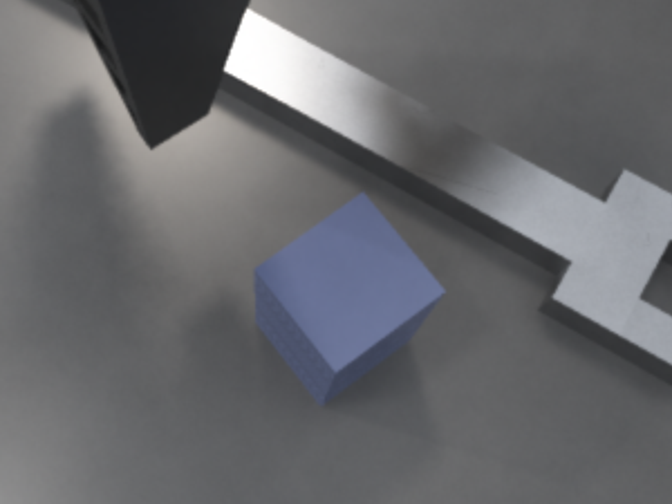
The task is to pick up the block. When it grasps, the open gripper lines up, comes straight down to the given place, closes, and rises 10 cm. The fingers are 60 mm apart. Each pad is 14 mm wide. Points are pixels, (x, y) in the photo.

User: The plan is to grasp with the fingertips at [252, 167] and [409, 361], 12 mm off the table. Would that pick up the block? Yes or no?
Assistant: Yes
